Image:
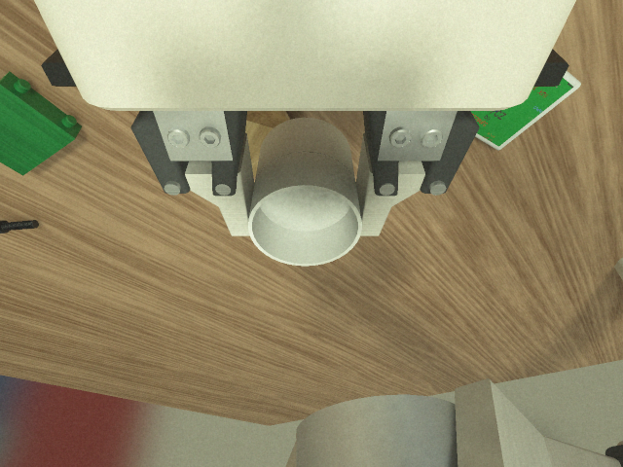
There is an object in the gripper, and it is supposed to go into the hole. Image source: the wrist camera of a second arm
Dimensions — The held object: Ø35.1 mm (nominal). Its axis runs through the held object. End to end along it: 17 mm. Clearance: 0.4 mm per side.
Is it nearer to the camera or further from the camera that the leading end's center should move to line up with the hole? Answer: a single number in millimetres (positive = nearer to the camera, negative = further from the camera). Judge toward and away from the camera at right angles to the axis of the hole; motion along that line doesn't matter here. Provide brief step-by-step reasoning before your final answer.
Leading end at [379, 429], hole at [305, 229]
Gap along the axis ≈ 62.6 mm
Pushed straight in, it lands at [352, 222]
Its miss has a component of 4.6 px nearer to the camera
Scale that way ≈ 2.12 px/mm
Offset = 4.6 / 2.12 = 2.2 mm
=> -2.2
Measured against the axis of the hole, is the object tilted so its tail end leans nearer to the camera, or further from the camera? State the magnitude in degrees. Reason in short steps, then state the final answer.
If it were straight, the object would be seen about 74° from end-on
It's seen about 73° from end-on
Its tail end leans 74 - 73 = 1° nearer to the camera, so its leading end points further from the camera
=> 1° nearer
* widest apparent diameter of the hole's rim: 106 px
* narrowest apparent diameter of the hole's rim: 75 px
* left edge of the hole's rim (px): [252, 233]
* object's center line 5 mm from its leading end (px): [384, 456]
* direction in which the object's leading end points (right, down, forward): [-0.03, -0.68, 0.73]
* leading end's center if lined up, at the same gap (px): [304, 434]
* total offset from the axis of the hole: 16.2 mm
